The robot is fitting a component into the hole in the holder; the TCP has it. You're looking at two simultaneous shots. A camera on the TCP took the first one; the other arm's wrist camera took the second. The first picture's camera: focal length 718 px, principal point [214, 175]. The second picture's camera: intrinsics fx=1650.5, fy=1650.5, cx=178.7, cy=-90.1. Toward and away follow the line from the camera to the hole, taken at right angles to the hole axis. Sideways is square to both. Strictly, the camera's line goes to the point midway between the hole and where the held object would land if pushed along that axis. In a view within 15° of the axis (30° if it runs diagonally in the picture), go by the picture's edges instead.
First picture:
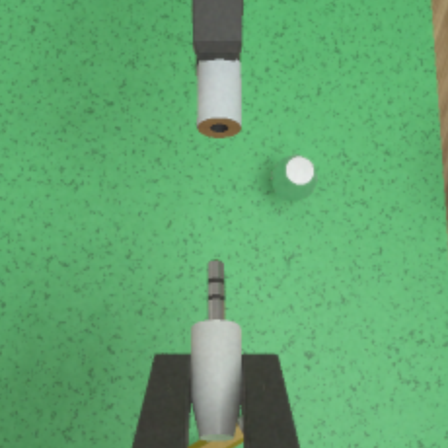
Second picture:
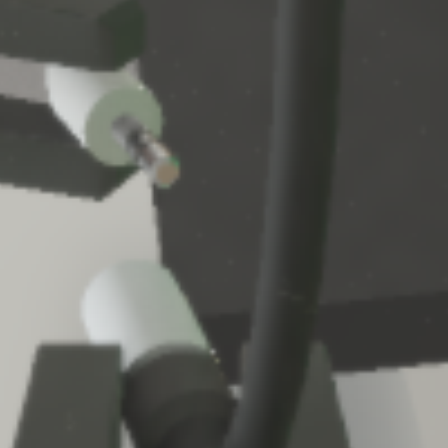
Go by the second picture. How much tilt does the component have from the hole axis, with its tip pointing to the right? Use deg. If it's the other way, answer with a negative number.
+7

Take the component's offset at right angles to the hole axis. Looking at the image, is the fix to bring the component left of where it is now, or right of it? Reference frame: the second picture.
The fix is to bring it left.

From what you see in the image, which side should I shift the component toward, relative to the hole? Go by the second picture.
The left

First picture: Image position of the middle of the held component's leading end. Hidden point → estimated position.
[215, 261]

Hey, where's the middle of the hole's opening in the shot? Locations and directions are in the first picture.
[219, 128]

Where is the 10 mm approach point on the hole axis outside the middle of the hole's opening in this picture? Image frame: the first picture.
[219, 172]

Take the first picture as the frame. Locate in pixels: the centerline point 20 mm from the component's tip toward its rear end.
[216, 358]

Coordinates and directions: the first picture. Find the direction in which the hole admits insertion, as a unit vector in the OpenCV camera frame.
[0.01, -0.92, 0.40]

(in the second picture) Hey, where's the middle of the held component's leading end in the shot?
[166, 173]

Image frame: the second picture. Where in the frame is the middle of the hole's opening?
[131, 304]

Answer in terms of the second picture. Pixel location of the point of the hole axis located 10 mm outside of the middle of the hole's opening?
[108, 254]

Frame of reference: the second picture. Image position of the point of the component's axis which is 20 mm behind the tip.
[106, 108]

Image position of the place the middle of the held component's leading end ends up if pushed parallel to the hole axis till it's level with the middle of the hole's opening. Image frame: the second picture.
[232, 285]

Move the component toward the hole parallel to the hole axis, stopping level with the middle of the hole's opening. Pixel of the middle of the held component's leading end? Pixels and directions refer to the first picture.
[216, 148]

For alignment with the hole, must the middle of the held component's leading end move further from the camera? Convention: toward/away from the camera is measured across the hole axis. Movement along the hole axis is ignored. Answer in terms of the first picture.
no

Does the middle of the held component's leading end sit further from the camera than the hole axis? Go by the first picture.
yes

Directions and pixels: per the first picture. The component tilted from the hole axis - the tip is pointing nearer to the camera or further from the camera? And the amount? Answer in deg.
further, 7°

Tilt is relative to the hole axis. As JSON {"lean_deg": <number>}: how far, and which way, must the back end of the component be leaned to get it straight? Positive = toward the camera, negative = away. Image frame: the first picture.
{"lean_deg": -7}
